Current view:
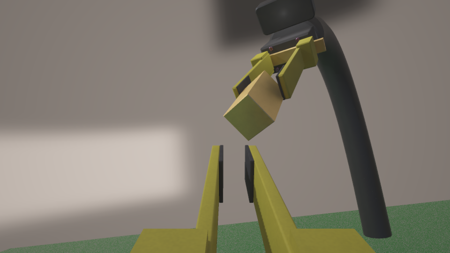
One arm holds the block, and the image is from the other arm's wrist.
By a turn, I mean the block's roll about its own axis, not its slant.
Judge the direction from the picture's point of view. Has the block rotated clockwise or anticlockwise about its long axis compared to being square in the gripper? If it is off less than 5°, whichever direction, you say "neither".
Anticlockwise
